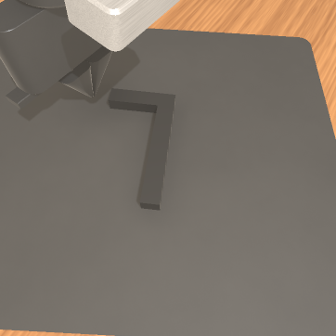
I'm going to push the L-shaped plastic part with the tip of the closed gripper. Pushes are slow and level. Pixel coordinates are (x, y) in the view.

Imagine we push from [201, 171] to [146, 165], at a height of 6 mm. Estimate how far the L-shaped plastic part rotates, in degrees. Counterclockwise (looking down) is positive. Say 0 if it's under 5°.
-18
